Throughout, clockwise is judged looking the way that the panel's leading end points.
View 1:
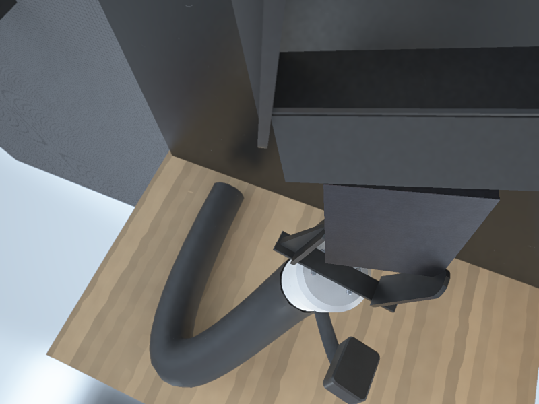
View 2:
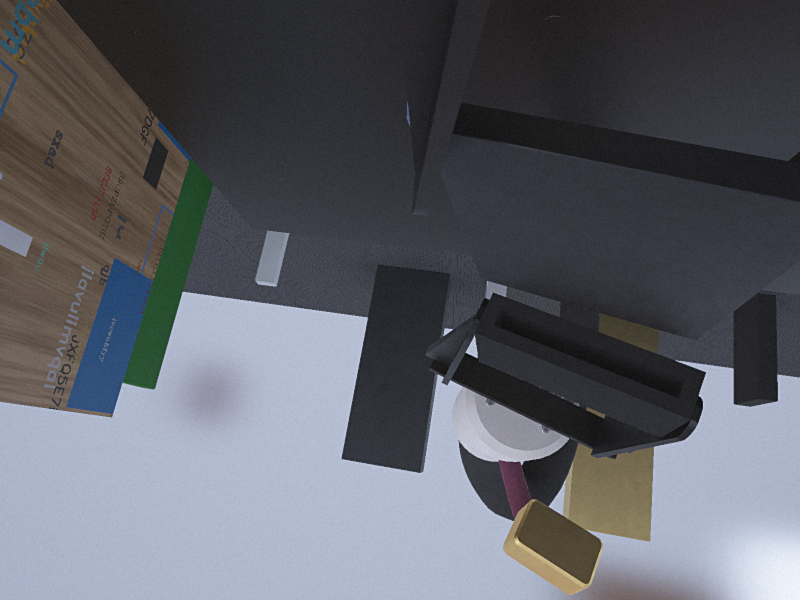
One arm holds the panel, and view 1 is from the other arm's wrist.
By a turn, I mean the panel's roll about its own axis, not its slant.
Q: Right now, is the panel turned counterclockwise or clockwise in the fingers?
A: clockwise
